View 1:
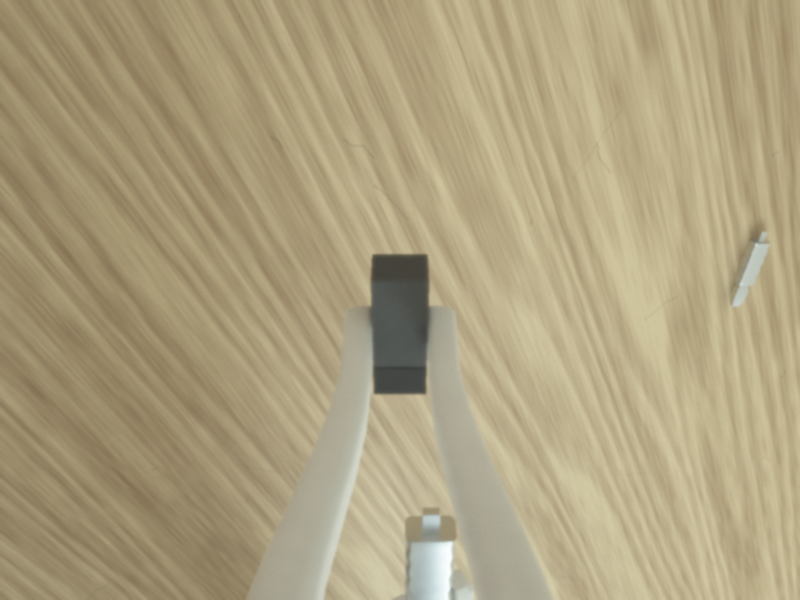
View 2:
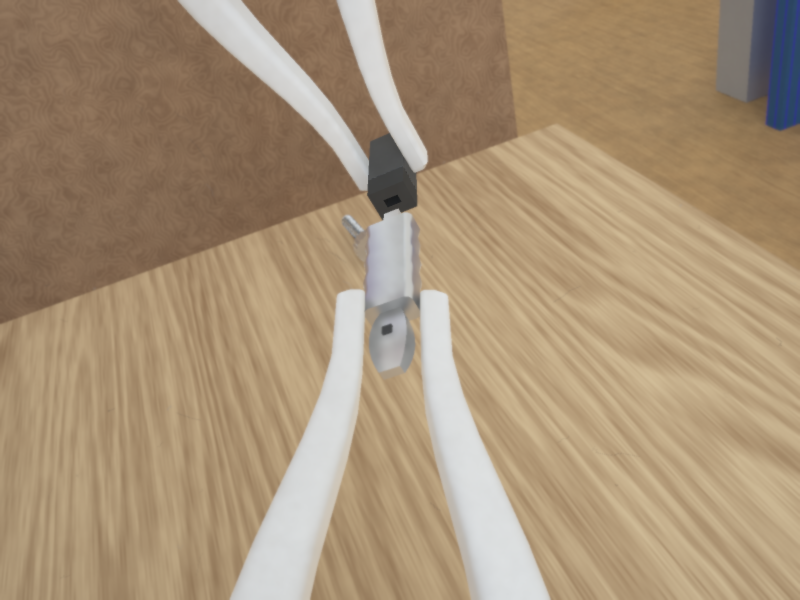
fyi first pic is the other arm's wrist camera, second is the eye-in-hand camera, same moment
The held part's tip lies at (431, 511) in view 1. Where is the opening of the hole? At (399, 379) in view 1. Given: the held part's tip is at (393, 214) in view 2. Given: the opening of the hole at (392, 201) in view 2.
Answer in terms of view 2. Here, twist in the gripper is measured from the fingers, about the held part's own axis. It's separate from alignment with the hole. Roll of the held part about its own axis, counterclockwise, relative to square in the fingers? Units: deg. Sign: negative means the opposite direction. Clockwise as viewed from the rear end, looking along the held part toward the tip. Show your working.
Across its tip, its midline runs from (385, 217) to (400, 211)
Square in the fingers, that would run from (385, 214) to (401, 214)
So it's rolled about 26° counterclockwise
=> 26

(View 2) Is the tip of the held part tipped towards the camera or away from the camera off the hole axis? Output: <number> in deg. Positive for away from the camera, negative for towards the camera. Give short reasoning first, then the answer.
Tip at (393, 214)
30 mm back along its center line: (392, 300)
If it were straight, that would be at (392, 300)
The difference has a component of 0.0 px towards the camera
At about 3.63 px/mm, that's 0.0 / 3.63 = 0.0 mm
Its rear end leans asin(0.0 / 30) = 0° that way
=> 0

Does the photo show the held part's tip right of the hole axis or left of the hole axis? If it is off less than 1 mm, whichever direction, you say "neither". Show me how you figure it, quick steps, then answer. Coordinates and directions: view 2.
Tip at (393, 214), hole at (392, 201)
Gap along the axis ≈ 27.3 mm
Pushed straight in, it lands at (393, 153)
Its miss has a component of 0.7 px right
Scale that way ≈ 3.74 px/mm
Offset = 0.7 / 3.74 = 0.2 mm
=> neither

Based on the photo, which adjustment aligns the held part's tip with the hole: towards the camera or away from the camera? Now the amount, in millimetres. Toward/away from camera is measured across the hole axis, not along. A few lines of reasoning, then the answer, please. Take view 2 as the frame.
View 2: tip at (393, 214), hole at (392, 201)
View 1: tip at (431, 511), hole at (399, 379)
Let g be the gap along the axis, d the offset away from view 2's camera, and s the offset to the right in view 2
s ≈ 0.2 mm
In view 2 it looks 3.1 mm out along the axis: 0.57 g + 0.82 d = 3.1
In view 1 it looks 29.0 mm out along the axis: 0.73 g - 0.61 d - 0.31 s = 29.0
Solving: g = 27.2 mm, d = -15.1 mm
=> Away, 15.1 mm
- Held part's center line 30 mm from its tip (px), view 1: (428, 587)
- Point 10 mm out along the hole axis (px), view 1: (399, 412)
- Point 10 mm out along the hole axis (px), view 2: (392, 222)
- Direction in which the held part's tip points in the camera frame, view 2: [0.00, -0.67, 0.74]
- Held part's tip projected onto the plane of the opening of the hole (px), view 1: (434, 425)

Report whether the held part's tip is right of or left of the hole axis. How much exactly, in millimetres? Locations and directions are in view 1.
Right, 7.4 mm

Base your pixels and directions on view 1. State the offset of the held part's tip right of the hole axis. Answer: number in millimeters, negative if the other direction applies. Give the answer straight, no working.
7.4
